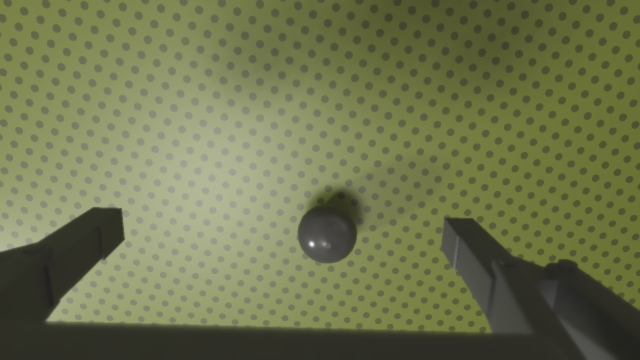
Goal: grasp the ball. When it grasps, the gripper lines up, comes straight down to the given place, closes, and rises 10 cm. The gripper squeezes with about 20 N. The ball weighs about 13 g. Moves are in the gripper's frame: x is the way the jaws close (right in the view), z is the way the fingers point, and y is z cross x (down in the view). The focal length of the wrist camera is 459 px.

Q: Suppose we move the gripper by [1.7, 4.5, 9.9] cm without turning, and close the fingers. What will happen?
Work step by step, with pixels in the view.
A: Open fingertips: [231, 233] and [419, 238]
Their height above the table: 2.0 cm
Way in: clear.
The fingers overlap it by 1.4 cm from their tips.
Width at the pads: 3.2 cm
Once gripped, the pads press on it about 10° from head-on.
Weight: about 13 g
Center of mass: [327, 233], 0.0 cm horizontally from the middle of where it's gripped
The pads can hold that.
Answer: It's held firmly, and lifts cleanly.

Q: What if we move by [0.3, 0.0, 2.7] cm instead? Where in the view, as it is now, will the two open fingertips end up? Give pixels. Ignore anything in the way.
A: [159, 198] and [433, 206]

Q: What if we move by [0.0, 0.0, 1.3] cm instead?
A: [137, 210] and [433, 219]
